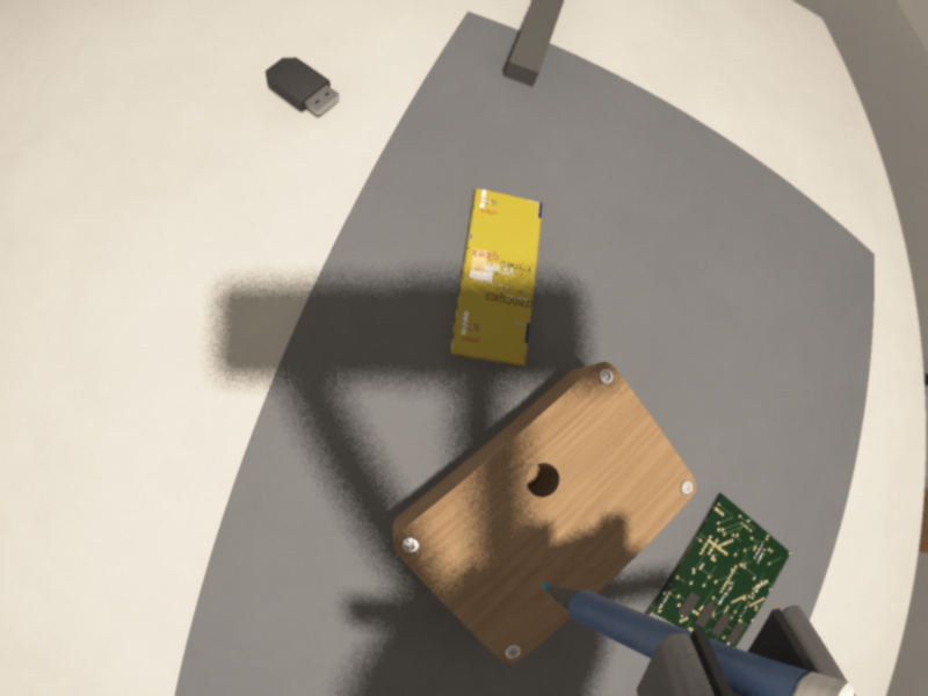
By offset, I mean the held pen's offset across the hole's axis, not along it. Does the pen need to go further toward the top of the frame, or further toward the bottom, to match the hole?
Further toward the top
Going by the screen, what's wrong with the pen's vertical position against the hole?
It's low
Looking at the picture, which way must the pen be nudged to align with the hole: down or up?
Up
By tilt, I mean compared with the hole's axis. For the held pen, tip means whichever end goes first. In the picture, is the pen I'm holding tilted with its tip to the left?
Yes
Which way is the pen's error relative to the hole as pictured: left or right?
Left
